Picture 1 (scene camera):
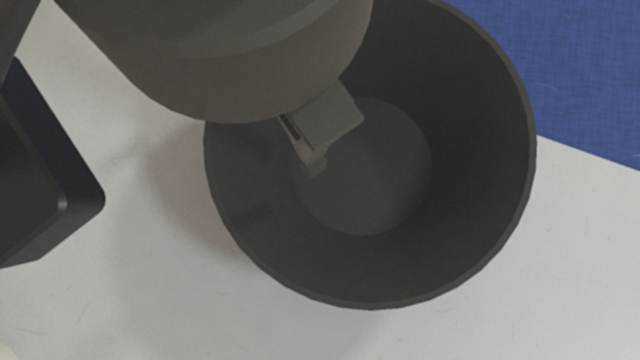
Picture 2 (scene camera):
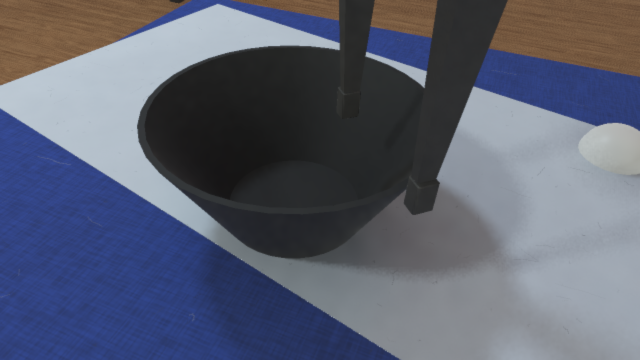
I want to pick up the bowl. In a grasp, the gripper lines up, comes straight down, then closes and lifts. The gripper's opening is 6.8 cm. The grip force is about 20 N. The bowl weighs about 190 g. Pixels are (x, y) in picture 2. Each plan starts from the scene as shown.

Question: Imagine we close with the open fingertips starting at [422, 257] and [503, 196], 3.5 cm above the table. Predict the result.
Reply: The fingers miss it, and close on air.

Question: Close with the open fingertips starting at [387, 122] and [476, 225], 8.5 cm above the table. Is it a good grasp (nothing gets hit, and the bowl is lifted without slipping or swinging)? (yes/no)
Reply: no
